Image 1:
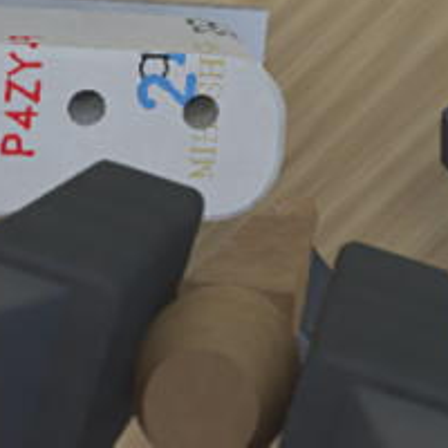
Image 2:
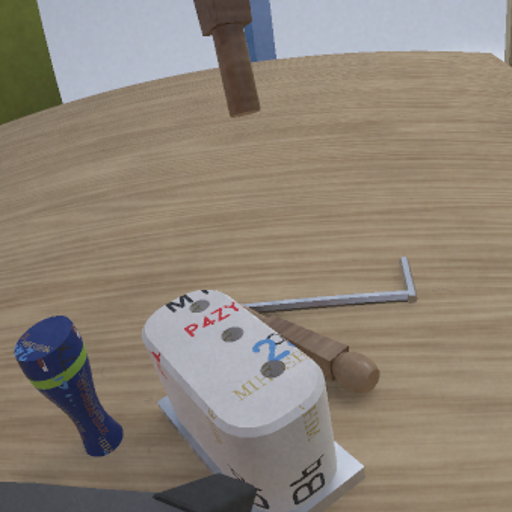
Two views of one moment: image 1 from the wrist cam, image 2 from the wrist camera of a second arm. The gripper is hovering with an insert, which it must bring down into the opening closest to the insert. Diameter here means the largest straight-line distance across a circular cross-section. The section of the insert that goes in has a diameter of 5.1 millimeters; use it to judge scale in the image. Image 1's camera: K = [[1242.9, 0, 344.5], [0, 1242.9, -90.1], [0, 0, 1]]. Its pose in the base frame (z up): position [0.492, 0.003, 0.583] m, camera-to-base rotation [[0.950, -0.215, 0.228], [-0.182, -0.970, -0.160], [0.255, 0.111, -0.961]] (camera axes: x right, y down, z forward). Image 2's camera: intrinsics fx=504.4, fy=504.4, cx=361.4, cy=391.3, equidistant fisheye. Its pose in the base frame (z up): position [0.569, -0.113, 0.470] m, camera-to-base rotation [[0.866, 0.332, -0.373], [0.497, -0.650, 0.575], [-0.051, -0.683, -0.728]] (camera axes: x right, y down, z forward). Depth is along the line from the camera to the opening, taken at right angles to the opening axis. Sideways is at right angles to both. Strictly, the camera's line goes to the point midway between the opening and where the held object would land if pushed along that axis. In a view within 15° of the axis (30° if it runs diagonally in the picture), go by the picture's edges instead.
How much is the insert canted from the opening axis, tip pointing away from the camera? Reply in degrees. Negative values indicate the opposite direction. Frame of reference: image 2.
-20
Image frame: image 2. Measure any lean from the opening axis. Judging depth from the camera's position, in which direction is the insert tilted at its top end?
Away from the camera's position
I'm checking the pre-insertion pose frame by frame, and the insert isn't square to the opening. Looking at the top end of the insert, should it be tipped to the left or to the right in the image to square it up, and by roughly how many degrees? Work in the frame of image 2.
To the right, about 3°
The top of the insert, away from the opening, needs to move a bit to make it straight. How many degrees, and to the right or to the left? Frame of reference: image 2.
3° to the right
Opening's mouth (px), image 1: (200, 112)
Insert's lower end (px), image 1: (296, 215)
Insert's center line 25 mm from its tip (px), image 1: (269, 269)
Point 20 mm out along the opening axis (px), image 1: (221, 149)
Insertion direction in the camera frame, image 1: [-0.26, -0.11, 0.96]
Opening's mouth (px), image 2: (272, 368)
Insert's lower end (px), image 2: (245, 113)
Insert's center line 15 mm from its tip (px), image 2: (227, 30)
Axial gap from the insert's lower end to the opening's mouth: 56.7 mm
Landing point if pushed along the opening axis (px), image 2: (291, 366)
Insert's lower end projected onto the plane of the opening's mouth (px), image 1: (218, 90)
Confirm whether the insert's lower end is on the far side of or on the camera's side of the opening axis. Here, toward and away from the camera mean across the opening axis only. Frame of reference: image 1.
Camera's side
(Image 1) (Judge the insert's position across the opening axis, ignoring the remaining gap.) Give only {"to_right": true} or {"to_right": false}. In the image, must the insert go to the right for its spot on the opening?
{"to_right": false}
